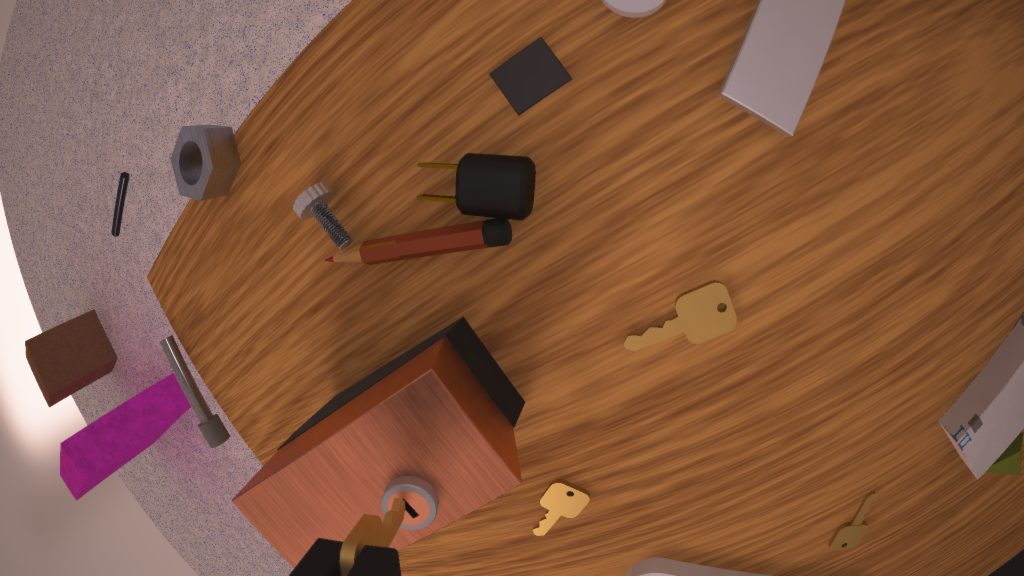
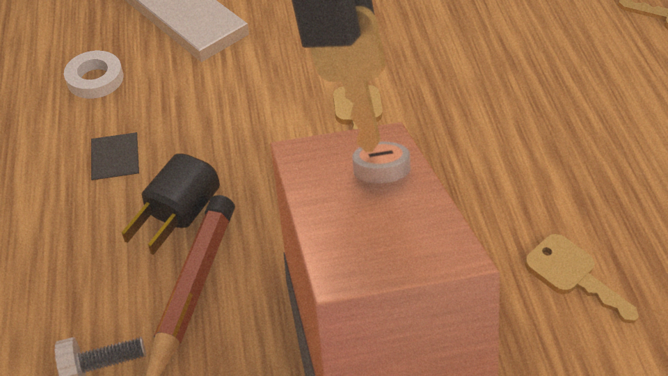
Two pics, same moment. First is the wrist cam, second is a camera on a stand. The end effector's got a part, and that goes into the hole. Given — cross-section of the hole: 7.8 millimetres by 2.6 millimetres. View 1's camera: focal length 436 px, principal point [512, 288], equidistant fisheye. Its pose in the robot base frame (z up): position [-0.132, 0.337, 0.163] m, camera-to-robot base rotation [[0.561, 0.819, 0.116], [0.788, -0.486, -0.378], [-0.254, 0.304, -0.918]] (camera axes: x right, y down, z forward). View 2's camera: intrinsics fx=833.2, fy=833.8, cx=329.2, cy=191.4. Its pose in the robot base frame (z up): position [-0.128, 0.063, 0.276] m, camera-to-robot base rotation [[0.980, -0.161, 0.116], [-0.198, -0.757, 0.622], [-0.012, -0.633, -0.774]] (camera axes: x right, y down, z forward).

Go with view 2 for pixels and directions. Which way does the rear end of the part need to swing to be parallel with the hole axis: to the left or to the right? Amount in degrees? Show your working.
Tip at [370, 150]
30 mm back along its center line: [349, 62]
If it were straight, that would be at [364, 59]
The difference has a component of 14.9 px to the left
At about 3.38 px/mm, that's 14.9 / 3.38 = 4.4 mm
Its rear end leans asin(4.4 / 30) = 8° that way, so its tip points to the right
Final answer: right, 8°
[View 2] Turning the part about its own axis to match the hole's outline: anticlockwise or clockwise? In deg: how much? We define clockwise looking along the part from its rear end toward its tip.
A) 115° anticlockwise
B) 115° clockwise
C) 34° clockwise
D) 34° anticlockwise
D
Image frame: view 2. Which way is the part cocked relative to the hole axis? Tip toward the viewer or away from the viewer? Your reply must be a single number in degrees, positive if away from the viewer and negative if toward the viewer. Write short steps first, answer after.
Tip at [370, 150]
30 mm back along its center line: [349, 62]
If it were straight, that would be at [364, 59]
The difference has a component of 0.7 px toward the viewer
At about 1.17 px/mm, that's 0.7 / 1.17 = 0.6 mm
Its rear end leans asin(0.6 / 30) = 1° that way, so its tip points away from the viewer
Final answer: 1
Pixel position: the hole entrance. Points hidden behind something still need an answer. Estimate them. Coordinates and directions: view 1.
[408, 508]
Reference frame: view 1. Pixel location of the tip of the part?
[401, 504]
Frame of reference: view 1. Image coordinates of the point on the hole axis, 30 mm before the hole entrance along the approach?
[392, 570]
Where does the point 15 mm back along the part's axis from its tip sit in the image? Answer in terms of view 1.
[388, 526]
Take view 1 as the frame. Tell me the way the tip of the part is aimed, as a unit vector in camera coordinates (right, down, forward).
[0.01, 0.03, 1.00]
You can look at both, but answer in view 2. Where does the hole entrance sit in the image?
[380, 153]
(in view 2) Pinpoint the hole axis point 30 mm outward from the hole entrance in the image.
[375, 63]
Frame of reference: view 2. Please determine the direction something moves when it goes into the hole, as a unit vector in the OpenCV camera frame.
[0.09, 0.87, 0.48]
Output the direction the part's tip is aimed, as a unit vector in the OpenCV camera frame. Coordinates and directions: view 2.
[0.23, 0.84, 0.49]
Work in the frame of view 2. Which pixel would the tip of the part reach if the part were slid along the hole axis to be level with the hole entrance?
[370, 155]
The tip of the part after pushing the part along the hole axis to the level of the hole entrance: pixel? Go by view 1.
[402, 501]
